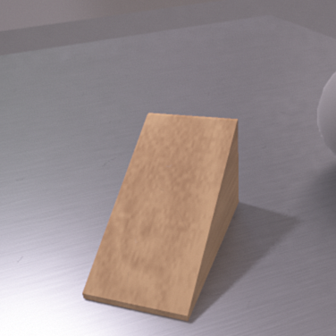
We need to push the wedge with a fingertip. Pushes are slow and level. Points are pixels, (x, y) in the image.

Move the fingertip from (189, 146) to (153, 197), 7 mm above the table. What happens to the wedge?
It slides, and turns counterclockwise by about 30° (seen from above).
